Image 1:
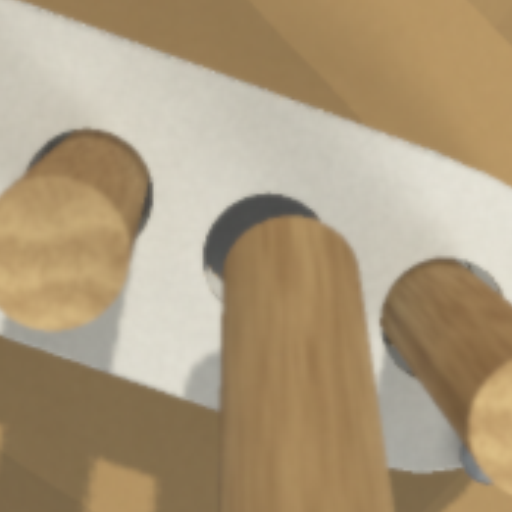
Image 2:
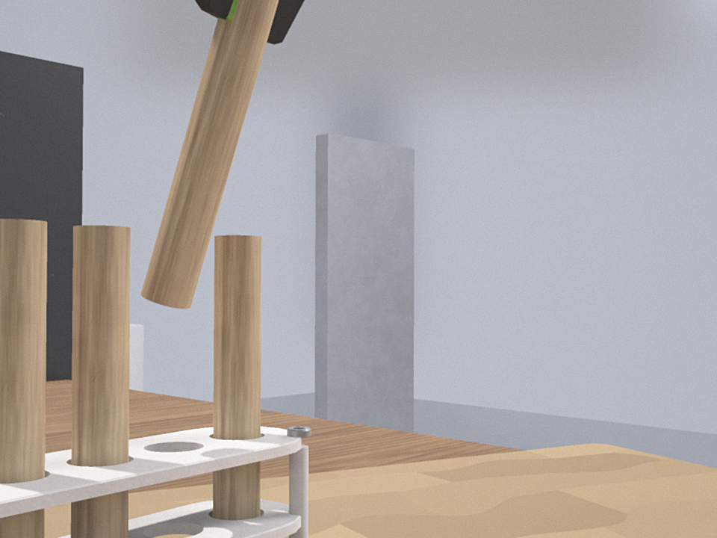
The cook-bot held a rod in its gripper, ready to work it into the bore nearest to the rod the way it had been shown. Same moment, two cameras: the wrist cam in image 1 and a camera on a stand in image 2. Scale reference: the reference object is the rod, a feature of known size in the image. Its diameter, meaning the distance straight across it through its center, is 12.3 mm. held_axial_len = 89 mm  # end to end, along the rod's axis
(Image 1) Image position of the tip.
(291, 279)
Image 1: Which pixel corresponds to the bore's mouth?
(267, 258)
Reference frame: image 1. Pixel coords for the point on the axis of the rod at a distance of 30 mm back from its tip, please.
(302, 461)
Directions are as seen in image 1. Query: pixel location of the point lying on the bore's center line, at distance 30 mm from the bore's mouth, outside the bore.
(284, 299)
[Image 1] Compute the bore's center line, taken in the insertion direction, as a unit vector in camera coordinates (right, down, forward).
[-0.03, -0.17, 0.98]
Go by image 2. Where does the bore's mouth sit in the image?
(174, 446)
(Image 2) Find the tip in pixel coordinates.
(165, 300)
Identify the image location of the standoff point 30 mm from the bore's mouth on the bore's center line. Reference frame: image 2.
(174, 322)
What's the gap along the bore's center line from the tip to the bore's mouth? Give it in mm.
35.4 mm
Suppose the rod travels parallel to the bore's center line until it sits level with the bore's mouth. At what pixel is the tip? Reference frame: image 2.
(164, 446)
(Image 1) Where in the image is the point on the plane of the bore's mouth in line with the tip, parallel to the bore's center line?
(269, 234)
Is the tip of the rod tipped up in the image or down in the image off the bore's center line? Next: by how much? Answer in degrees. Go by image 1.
Up, 18 degrees
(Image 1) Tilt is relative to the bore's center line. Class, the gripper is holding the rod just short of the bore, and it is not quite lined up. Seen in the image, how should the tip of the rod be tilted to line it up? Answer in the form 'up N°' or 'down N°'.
down 18°
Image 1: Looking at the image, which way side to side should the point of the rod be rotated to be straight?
Left
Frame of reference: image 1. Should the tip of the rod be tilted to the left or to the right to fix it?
The tip should be tilted to the left.
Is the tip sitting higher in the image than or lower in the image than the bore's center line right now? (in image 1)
Higher
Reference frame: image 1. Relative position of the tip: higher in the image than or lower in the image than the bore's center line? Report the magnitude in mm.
Higher, 2.7 mm
